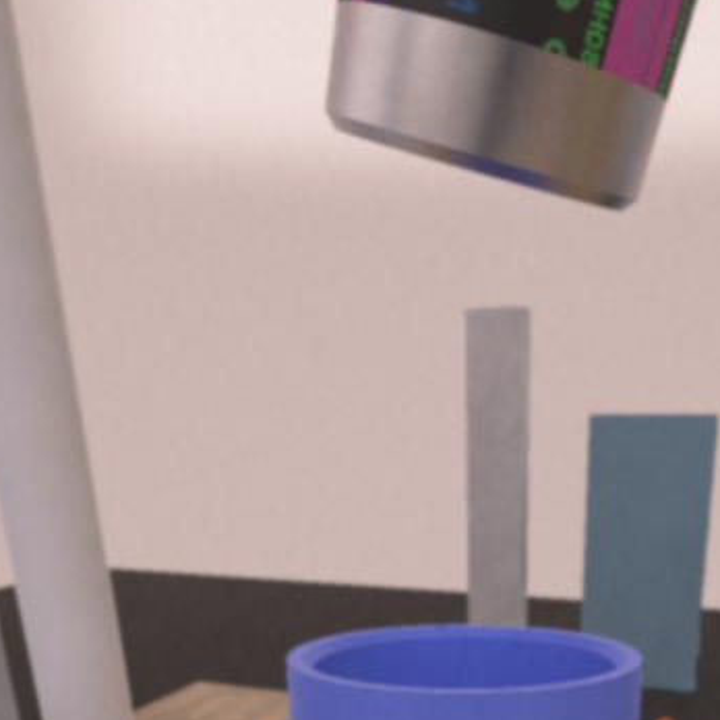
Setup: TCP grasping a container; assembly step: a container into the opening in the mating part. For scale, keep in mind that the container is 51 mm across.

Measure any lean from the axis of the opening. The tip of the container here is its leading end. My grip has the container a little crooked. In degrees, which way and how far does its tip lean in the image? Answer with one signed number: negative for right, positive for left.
14°
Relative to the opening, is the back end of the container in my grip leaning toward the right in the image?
Yes
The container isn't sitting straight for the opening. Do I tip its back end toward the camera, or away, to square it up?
Away
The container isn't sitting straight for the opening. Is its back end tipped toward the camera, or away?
Toward
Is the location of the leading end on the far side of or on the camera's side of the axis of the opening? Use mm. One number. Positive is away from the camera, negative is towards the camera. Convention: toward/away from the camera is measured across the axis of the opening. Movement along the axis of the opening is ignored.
-0.4
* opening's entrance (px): [464, 652]
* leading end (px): [481, 171]
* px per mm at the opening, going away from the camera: 1.0
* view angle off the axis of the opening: 79°
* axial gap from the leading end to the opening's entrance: 78.3 mm
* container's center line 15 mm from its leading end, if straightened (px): [481, 60]
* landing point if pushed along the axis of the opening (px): [478, 653]
